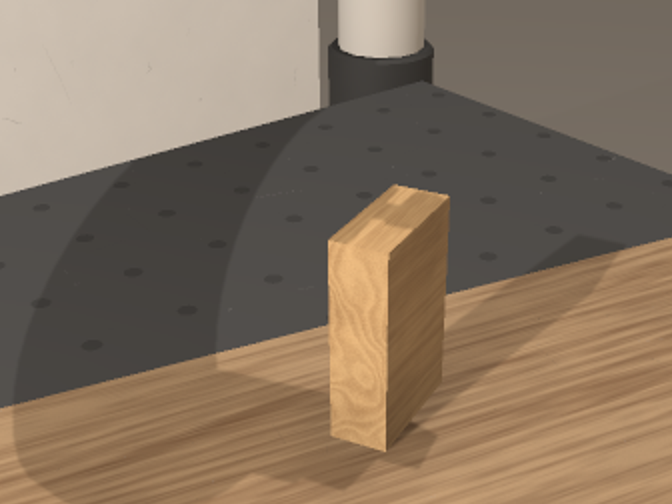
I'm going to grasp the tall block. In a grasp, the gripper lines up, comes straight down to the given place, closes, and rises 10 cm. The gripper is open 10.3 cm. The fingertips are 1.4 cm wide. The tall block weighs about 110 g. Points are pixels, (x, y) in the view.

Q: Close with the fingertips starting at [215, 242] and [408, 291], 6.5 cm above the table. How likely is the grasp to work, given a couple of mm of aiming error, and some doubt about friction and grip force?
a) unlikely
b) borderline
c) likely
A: a
